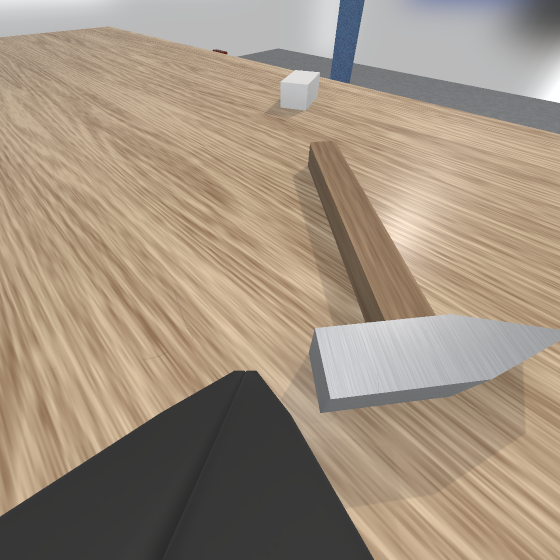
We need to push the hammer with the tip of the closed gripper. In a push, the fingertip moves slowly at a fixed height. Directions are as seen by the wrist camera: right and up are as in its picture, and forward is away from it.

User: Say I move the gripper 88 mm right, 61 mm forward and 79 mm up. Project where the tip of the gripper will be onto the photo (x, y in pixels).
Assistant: [390, 222]

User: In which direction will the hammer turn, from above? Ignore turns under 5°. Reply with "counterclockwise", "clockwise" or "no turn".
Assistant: clockwise

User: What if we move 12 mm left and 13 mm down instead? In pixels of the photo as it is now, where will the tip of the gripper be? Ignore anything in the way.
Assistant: [216, 411]
